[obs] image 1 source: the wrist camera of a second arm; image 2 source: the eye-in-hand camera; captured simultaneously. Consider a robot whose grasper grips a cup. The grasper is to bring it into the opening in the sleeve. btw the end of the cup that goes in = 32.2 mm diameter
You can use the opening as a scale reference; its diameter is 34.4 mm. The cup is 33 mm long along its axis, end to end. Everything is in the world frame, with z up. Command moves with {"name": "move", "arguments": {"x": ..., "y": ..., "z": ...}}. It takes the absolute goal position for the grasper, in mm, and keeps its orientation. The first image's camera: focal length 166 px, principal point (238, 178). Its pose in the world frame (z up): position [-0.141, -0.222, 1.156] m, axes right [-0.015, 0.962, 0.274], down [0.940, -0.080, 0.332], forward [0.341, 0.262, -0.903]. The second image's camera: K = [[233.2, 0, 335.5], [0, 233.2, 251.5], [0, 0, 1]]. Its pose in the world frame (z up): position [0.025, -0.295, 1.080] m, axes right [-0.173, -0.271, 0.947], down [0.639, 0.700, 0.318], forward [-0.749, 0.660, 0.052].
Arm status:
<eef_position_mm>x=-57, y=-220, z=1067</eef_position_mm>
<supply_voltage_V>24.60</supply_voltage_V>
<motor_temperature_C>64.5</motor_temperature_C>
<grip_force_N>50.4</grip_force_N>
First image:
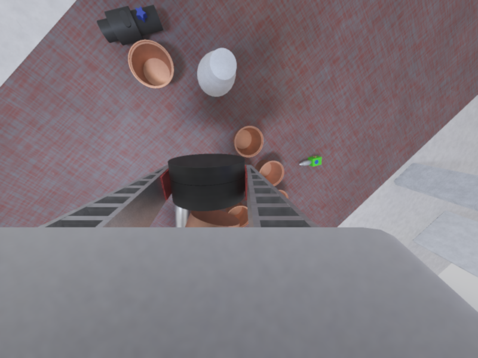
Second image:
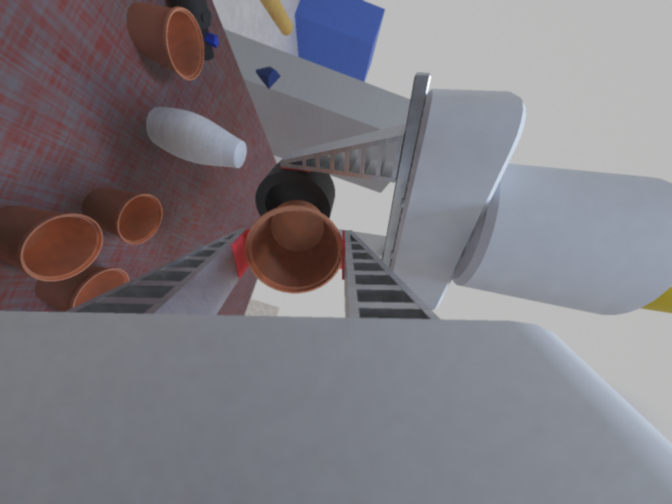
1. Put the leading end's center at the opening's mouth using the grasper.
{"name": "move", "arguments": {"x": -69, "y": -223, "z": 1060}}
